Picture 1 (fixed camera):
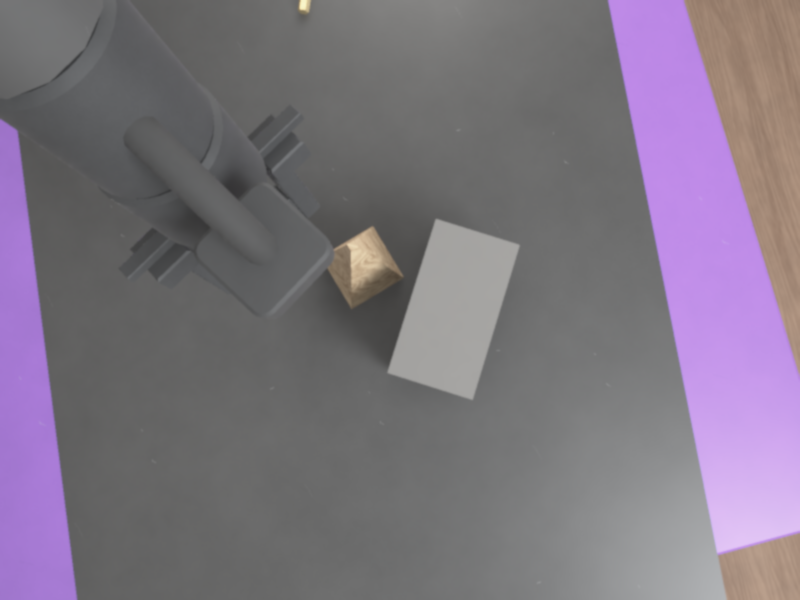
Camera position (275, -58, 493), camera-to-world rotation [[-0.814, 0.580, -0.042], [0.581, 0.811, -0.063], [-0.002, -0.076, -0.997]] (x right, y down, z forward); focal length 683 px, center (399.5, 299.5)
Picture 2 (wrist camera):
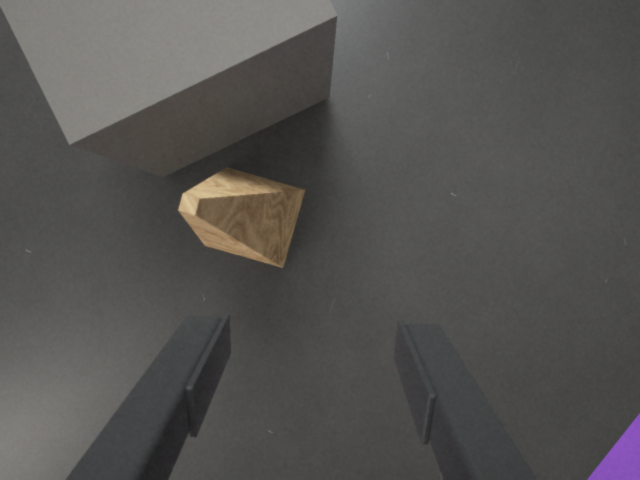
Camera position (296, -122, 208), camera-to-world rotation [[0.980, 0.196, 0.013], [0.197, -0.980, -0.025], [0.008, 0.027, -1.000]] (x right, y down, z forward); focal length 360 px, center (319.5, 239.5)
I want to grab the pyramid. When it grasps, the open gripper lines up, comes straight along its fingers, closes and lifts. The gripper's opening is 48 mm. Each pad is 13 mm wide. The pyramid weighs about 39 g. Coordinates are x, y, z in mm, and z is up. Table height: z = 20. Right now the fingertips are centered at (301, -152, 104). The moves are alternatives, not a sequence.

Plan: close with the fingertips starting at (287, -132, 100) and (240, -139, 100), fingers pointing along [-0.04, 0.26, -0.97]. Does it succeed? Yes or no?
No

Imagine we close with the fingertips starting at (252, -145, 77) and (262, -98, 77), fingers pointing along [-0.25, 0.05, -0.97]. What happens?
It's held firmly, and lifts cleanly.

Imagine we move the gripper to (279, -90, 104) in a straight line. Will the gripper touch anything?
Yes.

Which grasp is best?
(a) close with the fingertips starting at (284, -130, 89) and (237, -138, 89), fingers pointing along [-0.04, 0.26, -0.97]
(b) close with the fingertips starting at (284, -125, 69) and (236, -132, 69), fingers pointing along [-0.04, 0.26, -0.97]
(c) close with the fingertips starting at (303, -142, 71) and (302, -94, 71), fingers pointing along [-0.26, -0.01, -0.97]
(b)

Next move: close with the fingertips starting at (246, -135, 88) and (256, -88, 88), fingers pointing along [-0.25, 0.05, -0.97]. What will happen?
A finger hits the box on the way in.

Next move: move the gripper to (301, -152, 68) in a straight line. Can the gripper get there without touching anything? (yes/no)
yes
